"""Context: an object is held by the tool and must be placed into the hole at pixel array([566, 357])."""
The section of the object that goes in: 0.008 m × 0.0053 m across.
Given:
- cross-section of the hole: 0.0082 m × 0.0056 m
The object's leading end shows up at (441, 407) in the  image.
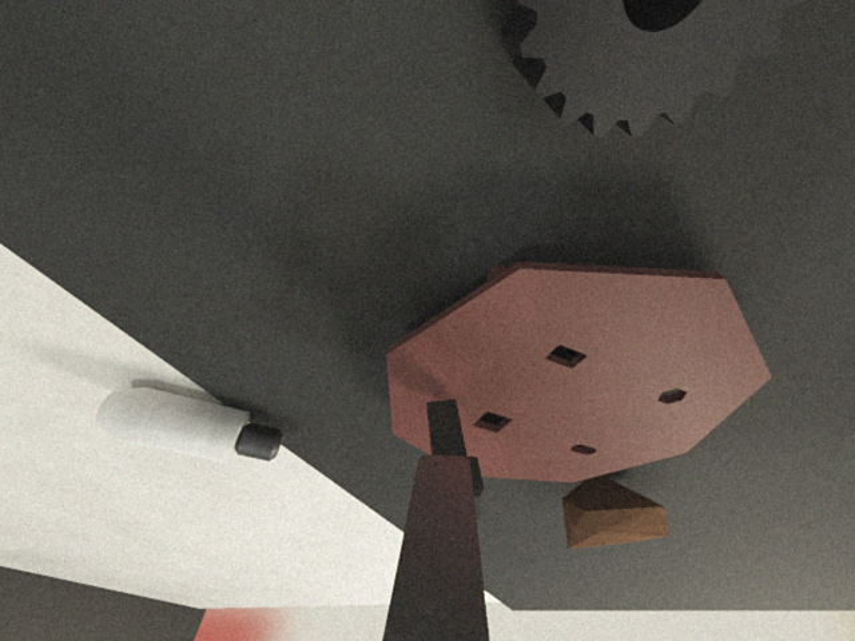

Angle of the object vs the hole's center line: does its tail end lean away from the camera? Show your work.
Tip at (441, 407)
10 mm back along its center line: (446, 439)
If it were straight, that would be at (440, 442)
The difference has a component of 2.4 px towards the camera
At about 2.15 px/mm, that's 2.4 / 2.15 = 1.1 mm
Its tail end leans asin(1.1 / 10) = 6° that way, so its tip points away from the camera
So: no
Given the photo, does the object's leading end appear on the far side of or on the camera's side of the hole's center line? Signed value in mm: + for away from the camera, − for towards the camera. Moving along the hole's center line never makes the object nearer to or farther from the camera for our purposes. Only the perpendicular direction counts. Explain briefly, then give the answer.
Tip at (441, 407), hole at (566, 357)
Gap along the axis ≈ 3.1 mm
Pushed straight in, it lands at (441, 397)
Its miss has a component of 29.5 px away from the camera
Scale that way ≈ 2.43 px/mm
Offset = 29.5 / 2.43 = 12.1 mm
So: +12.1
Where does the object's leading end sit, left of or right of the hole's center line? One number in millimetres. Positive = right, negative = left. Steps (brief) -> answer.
Tip at (441, 407), hole at (566, 357)
Gap along the axis ≈ 3.1 mm
Pushed straight in, it lands at (441, 397)
Its miss has a component of 127.5 px left
Scale that way ≈ 4.01 px/mm
Offset = 127.5 / 4.01 = 31.8 mm
So: -31.8
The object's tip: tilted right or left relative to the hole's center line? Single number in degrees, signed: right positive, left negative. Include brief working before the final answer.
Tip at (441, 407)
10 mm back along its center line: (446, 439)
If it were straight, that would be at (440, 442)
The difference has a component of 6.7 px right
At about 4.03 px/mm, that's 6.7 / 4.03 = 1.7 mm
Its tail end leans asin(1.7 / 10) = 10° that way, so its tip points left
So: -10
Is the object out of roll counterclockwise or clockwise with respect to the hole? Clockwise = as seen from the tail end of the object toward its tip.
counterclockwise
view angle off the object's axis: 49°
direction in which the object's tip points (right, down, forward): [-0.09, -0.57, 0.82]
